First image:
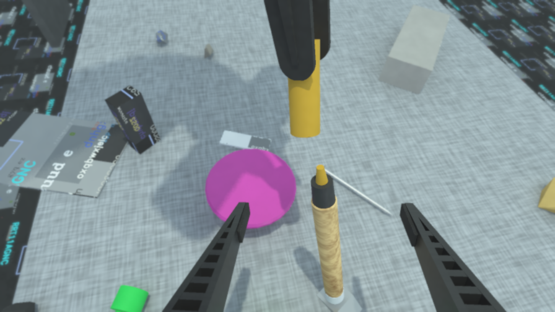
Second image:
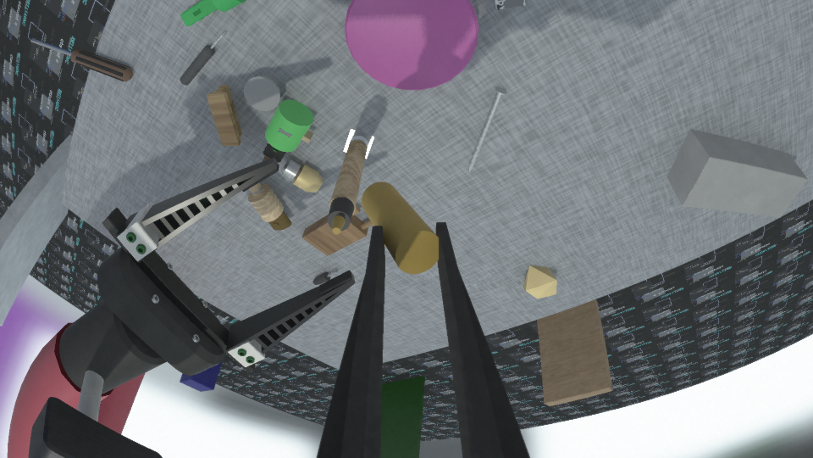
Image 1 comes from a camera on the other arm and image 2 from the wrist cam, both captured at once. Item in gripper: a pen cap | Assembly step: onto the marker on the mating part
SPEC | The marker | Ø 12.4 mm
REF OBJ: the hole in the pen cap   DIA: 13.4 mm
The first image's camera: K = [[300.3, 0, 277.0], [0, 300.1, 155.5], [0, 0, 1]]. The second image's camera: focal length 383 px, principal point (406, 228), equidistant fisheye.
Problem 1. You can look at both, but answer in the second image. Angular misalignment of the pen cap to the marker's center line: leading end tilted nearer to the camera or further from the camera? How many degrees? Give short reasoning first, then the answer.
Leading end at (379, 199)
30 mm back along its center line: (401, 229)
If it were straight, that would be at (377, 235)
The difference has a component of 7.5 px nearer to the camera
At about 2.35 px/mm, that's 7.5 / 2.35 = 3.2 mm
Its rear end leans asin(3.2 / 30) = 6° that way, so its leading end points further from the camera
=> further, 6°
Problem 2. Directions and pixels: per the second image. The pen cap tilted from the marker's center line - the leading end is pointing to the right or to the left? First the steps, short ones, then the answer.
Leading end at (379, 199)
30 mm back along its center line: (401, 229)
If it were straight, that would be at (377, 235)
The difference has a component of 23.2 px to the right
At about 2.71 px/mm, that's 23.2 / 2.71 = 8.6 mm
Its rear end leans asin(8.6 / 30) = 17° that way, so its leading end points to the left
=> left
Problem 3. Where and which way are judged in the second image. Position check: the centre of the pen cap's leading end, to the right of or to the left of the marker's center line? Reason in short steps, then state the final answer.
Leading end at (379, 199), marker at (336, 231)
Gap along the axis ≈ 2.6 mm
Pushed straight on, it lands at (379, 196)
Its miss has a component of 37.1 px to the right
Scale that way ≈ 2.2 px/mm
Offset = 37.1 / 2.2 = 16.9 mm
=> right
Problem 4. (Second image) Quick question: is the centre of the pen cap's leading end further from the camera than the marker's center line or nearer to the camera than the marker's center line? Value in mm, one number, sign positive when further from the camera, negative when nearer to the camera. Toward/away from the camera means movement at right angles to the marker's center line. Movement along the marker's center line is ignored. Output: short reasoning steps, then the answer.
The second image: leading end at (379, 199), marker at (336, 231)
The first image: leading end at (305, 132), marker at (320, 167)
Let g be the gap along the axis, d the offset away from the second image's camera, and s the offset to the right in the second image
s ≈ 16.9 mm
In the second image it looks -17.9 mm out along the axis: 0.53 g + 0.85 d - 0.08 s = -17.9
In the first image it looks 19.6 mm out along the axis: 0.74 g - 0.42 d + 0.52 s = 19.6
Solving: g = 2.6 mm, d = -21.1 mm
=> -21.1
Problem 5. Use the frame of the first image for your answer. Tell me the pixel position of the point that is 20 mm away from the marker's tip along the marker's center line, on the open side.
(316, 133)
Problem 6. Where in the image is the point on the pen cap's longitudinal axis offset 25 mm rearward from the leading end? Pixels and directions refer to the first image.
(304, 87)
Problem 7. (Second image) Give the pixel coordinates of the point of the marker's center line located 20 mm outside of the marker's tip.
(330, 255)
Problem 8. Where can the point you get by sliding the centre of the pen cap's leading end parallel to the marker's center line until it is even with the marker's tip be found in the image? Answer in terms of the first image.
(305, 136)
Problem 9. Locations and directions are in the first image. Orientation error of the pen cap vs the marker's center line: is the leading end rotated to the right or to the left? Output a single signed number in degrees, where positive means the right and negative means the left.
-6
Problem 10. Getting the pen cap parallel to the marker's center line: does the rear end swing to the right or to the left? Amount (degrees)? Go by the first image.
left, 6°
